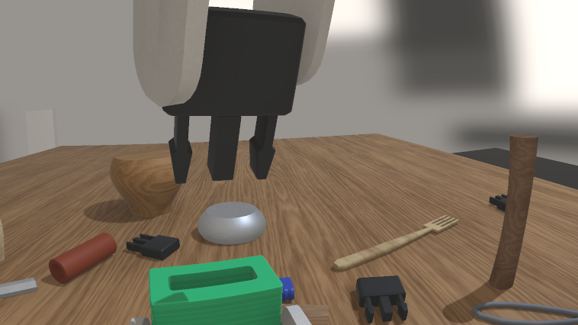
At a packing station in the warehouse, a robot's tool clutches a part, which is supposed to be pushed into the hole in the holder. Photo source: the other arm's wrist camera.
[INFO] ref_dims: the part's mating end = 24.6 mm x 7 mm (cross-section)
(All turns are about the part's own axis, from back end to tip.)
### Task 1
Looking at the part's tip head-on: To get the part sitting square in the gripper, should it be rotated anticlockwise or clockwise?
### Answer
Clockwise
